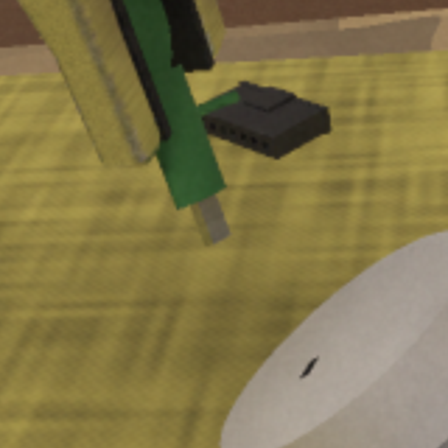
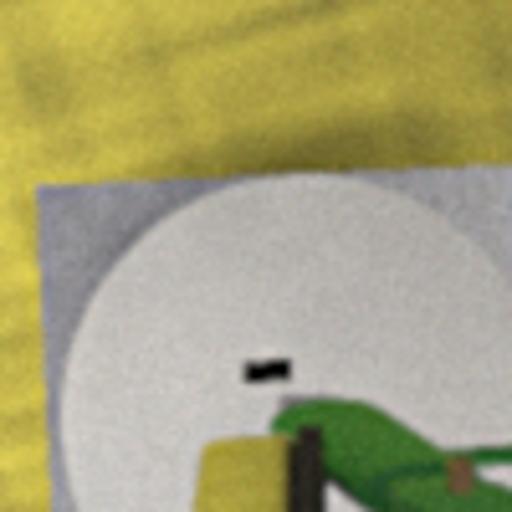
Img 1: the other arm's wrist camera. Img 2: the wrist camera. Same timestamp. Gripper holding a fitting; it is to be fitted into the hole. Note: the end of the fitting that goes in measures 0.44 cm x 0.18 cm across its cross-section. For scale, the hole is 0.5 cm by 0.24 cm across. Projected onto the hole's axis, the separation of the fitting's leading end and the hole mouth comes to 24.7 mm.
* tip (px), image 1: (218, 240)
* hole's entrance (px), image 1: (309, 367)
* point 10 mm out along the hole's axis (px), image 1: (267, 322)
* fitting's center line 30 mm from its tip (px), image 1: (142, 40)
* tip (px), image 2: (300, 403)
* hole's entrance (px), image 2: (267, 371)
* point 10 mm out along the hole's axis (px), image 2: (277, 367)
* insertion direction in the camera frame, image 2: [-0.13, 0.19, 0.97]
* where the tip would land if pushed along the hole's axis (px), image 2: (273, 406)
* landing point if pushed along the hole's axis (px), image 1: (325, 358)
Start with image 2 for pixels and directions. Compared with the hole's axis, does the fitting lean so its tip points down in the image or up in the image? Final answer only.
up
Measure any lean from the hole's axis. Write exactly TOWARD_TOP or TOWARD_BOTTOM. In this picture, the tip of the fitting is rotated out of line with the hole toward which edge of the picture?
TOWARD_TOP
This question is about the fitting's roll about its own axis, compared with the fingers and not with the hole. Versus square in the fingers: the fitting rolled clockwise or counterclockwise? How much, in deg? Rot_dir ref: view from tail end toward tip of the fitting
Can't tell exactly from this view: probably between 21.0° clockwise and 8.0° counterclockwise. A closer look or another angle would help.
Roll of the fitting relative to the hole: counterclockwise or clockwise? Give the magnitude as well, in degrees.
Hard to tell from this view: probably between 18.0° clockwise and 10.0° counterclockwise. I'd look again from closer, or from another side.
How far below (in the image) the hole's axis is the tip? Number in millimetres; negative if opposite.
3.6
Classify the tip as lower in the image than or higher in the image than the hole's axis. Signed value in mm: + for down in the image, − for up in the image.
3.6
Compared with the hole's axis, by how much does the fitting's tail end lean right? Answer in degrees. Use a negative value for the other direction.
14.4
